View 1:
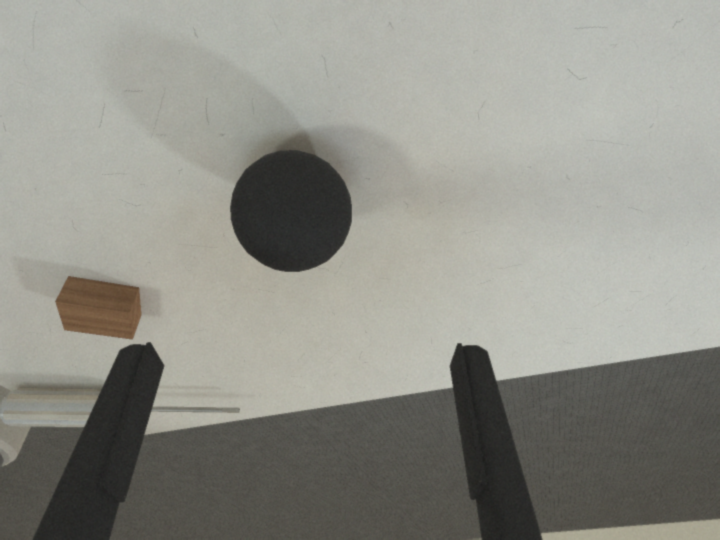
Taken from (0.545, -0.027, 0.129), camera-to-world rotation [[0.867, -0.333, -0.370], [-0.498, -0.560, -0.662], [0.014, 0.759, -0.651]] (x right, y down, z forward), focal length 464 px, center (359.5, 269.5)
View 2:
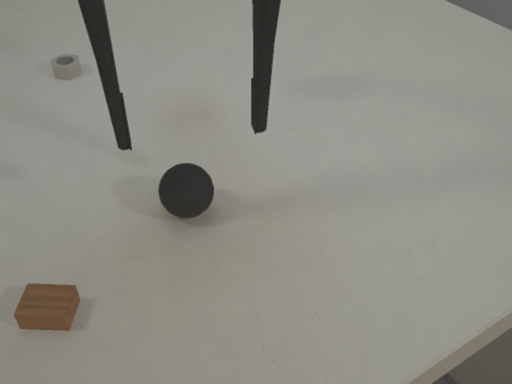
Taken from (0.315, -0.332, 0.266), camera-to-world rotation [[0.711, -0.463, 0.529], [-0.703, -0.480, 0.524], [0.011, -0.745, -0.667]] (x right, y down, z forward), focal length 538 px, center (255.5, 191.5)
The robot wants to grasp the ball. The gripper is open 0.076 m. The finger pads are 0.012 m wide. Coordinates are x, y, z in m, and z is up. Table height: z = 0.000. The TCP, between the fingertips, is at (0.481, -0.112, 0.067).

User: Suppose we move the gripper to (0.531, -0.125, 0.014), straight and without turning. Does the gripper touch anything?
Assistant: Yes
